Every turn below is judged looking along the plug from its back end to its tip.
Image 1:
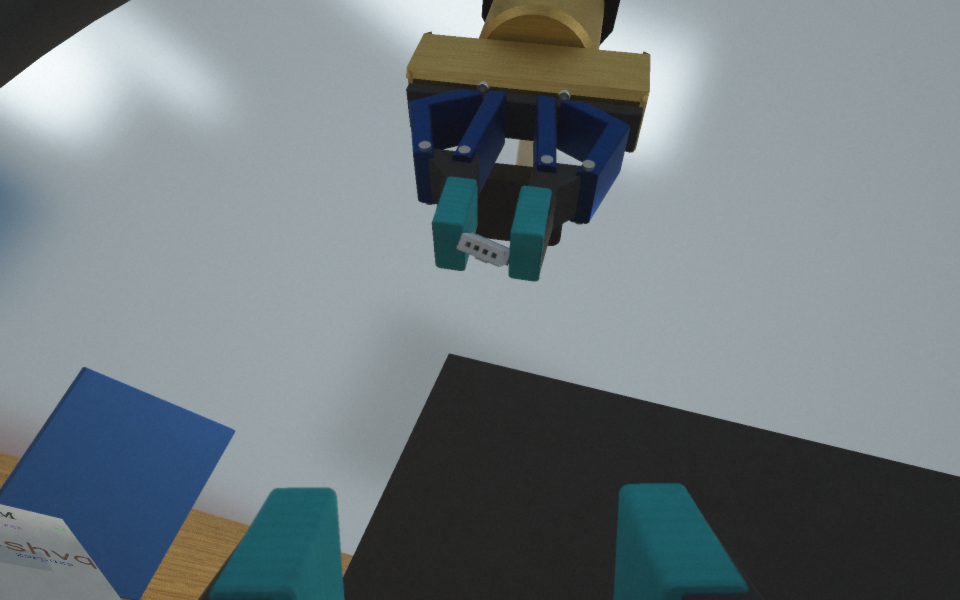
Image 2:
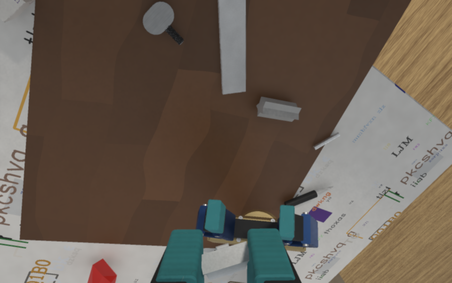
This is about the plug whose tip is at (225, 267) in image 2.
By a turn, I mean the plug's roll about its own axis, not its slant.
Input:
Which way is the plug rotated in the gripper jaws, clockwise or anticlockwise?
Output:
anticlockwise
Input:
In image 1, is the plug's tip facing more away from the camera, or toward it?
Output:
toward
